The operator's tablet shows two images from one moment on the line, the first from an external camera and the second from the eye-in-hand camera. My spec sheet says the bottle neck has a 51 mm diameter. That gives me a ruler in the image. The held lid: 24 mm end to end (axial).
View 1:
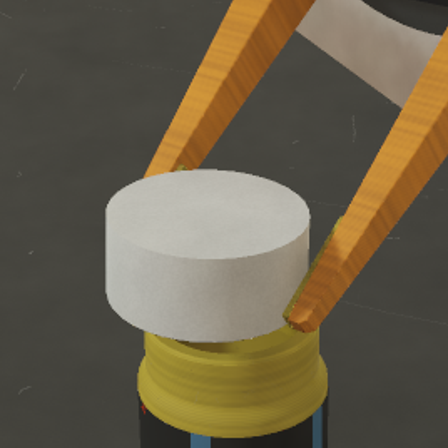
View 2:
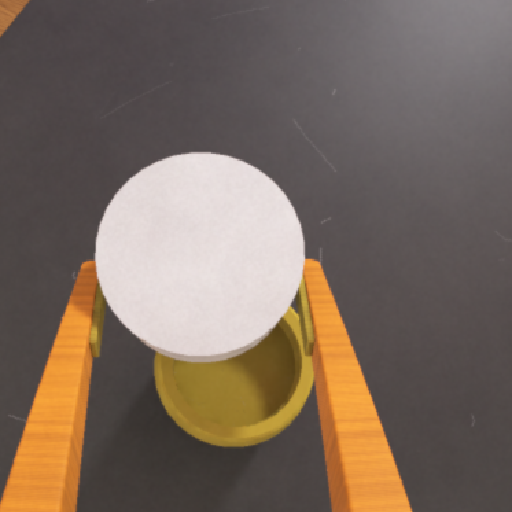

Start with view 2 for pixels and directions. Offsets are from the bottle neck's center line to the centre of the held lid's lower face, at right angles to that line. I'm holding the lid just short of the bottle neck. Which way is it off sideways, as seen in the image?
Left.
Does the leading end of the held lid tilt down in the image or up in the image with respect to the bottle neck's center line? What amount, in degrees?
1° up
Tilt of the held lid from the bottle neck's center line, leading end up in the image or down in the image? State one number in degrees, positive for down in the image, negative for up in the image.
-1
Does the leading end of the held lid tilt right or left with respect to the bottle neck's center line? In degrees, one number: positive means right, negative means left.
1
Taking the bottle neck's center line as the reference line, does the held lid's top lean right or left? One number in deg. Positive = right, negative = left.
-1
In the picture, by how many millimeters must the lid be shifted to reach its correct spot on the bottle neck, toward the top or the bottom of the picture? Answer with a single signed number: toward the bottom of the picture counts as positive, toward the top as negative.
+25 mm
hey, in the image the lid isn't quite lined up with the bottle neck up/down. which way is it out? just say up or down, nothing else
up
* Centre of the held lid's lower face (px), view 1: (206, 291)
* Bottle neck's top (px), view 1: (231, 316)
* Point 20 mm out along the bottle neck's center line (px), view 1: (230, 254)
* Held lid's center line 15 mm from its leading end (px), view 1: (207, 241)
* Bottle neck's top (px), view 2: (237, 362)
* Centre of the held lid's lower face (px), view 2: (201, 270)
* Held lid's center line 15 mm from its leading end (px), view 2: (200, 258)
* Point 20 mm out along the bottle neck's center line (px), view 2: (241, 355)
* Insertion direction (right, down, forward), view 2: [-0.01, 0.24, 0.97]
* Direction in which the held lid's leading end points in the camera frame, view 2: [0.01, 0.21, 0.98]
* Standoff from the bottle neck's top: 23 mm
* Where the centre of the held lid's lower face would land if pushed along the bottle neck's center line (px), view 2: (200, 286)
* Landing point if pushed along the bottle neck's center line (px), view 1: (208, 364)
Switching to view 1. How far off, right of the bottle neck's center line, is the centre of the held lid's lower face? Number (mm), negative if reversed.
-7
